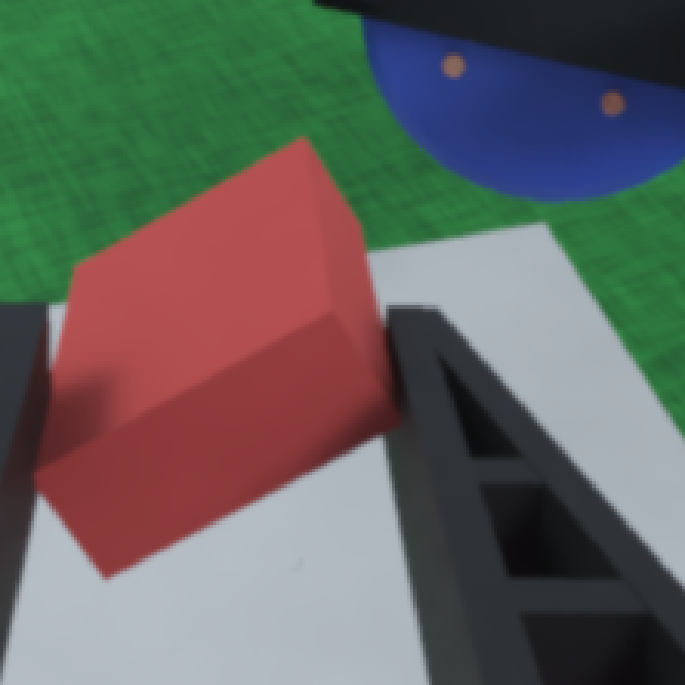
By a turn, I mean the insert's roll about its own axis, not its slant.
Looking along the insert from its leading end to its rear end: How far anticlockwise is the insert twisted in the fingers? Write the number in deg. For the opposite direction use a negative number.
-32
